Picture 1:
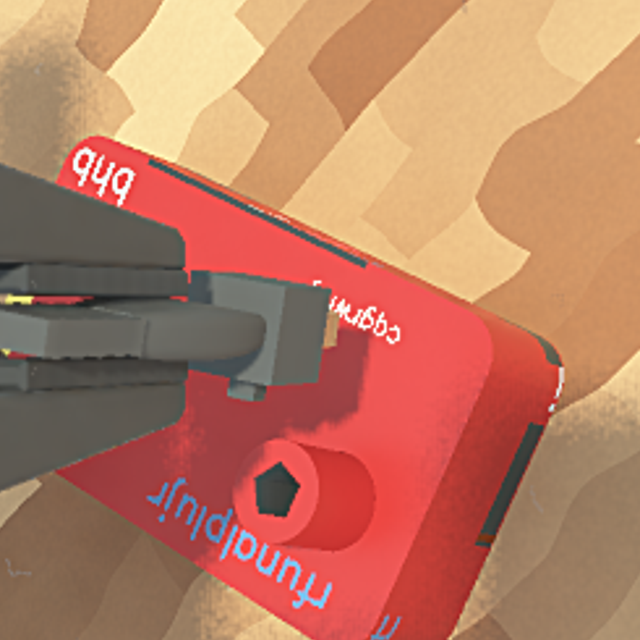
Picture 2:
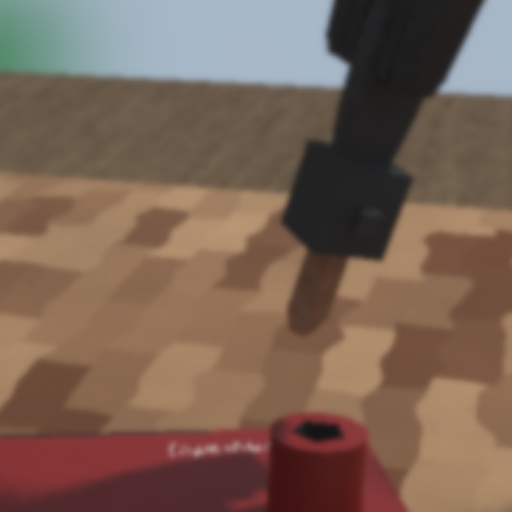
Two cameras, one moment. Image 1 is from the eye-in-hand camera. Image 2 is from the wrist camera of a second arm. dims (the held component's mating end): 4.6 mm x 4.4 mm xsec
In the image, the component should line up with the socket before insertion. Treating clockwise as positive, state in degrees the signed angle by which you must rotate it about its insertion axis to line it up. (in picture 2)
+14°

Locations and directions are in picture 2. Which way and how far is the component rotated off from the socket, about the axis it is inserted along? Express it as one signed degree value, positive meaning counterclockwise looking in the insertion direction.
+14°

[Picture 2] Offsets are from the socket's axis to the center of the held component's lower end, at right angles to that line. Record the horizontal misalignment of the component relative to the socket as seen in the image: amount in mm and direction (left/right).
3 mm left

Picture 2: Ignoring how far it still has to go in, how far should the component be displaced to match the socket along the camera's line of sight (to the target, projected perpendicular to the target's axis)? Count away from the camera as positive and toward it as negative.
-16 mm

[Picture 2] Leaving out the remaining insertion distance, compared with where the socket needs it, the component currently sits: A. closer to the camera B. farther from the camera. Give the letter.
B

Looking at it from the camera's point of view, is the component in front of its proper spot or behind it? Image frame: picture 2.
behind

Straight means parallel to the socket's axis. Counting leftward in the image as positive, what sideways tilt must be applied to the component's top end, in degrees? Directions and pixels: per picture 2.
15°

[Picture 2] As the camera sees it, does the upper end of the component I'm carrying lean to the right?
Yes

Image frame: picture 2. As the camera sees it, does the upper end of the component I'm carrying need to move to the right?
No
